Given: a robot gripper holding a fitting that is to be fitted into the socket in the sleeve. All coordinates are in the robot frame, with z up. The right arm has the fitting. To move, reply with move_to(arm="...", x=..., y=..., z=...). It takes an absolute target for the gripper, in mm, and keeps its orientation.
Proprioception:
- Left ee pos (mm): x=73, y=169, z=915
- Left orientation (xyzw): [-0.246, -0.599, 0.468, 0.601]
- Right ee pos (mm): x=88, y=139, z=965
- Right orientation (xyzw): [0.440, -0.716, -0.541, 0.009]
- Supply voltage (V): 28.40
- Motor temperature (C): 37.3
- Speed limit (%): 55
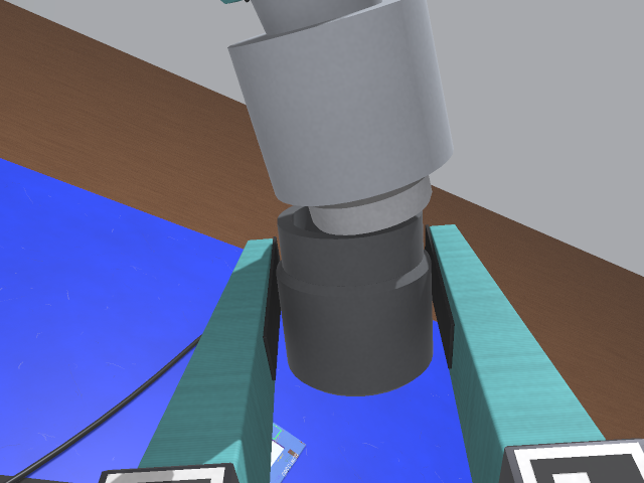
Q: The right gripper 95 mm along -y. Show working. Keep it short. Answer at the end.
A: Now at x=88, y=139, z=965
Move by x=0, y=-95, z=0
x: 88 + 0 = 88
y: 139 - 95 = 44
z: 965 + 0 = 965
Answer: move_to(arm="right", x=88, y=44, z=965)

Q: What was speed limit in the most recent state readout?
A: 55%
